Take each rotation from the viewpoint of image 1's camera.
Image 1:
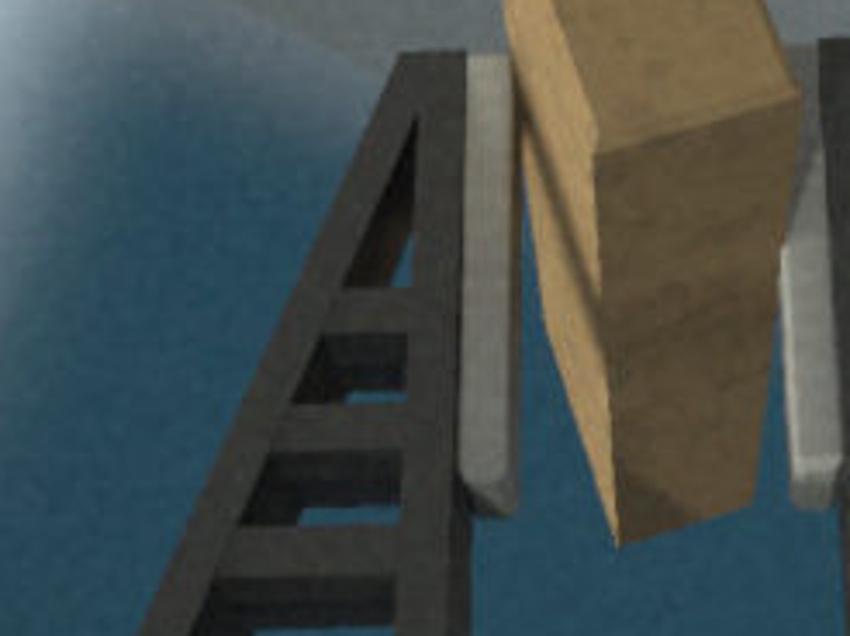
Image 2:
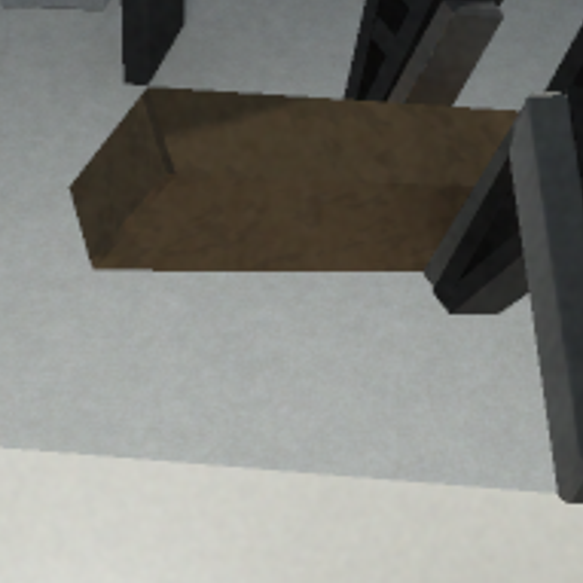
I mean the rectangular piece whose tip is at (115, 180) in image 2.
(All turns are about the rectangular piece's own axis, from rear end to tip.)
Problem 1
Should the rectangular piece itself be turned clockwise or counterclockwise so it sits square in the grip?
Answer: clockwise
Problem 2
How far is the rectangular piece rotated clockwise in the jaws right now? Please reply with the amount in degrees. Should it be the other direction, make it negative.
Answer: -17
